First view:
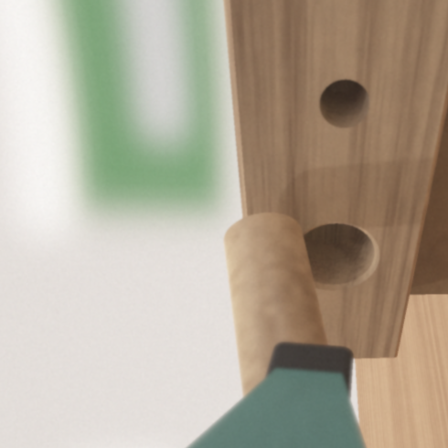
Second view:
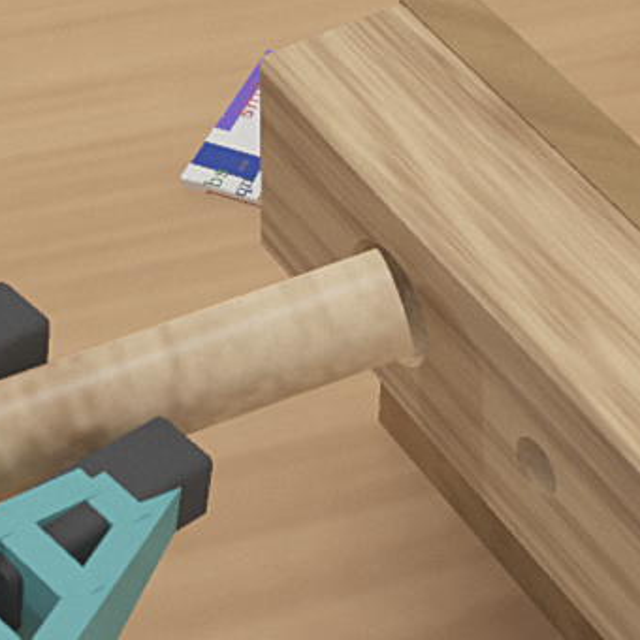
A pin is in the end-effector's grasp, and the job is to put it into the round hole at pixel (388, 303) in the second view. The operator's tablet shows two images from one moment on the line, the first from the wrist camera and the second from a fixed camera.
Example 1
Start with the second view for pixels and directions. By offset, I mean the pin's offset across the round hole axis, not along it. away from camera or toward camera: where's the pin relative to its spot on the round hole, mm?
toward camera, 13 mm
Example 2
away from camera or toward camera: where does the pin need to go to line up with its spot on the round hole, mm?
away from camera, 13 mm
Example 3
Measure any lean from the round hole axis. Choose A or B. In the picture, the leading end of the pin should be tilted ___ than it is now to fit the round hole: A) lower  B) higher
B
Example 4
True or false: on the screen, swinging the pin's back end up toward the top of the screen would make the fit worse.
True
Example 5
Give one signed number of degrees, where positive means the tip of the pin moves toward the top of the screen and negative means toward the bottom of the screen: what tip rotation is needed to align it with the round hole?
5
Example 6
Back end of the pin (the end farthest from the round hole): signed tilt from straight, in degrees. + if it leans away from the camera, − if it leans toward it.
17°
